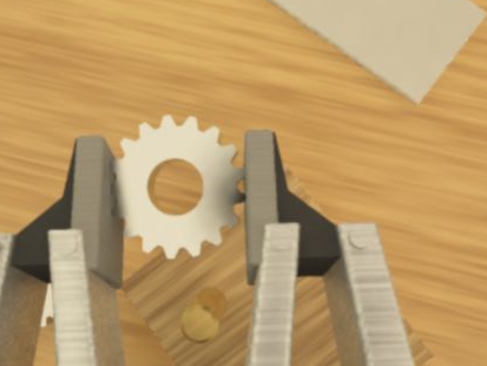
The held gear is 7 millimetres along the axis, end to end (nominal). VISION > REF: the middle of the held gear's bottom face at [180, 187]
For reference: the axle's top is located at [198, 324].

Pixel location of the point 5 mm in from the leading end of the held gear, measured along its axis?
[177, 187]
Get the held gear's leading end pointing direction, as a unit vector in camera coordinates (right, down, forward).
[0.10, -0.03, 0.99]
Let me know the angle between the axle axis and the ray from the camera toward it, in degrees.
13°
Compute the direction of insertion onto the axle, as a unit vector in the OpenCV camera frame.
[0.08, 0.02, 1.00]
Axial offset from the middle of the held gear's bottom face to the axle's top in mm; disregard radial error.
Can't tell exactly from nearly end-on: probably 6 to 20 mm. A look from the side would settle it.
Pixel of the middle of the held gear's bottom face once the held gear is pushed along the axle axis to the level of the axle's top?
[187, 190]
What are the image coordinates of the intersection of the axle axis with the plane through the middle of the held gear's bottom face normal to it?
[193, 334]
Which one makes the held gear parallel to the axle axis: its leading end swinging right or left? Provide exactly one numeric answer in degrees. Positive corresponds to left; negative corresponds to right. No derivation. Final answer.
1
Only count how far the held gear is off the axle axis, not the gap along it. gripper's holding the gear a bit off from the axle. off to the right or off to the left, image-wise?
to the left
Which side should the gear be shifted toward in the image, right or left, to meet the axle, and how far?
Right, 3 mm
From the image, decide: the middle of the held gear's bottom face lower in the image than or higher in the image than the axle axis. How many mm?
higher, 33 mm
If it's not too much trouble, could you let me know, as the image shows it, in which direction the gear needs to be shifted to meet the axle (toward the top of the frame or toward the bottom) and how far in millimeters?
Toward the bottom of the frame, 33 mm
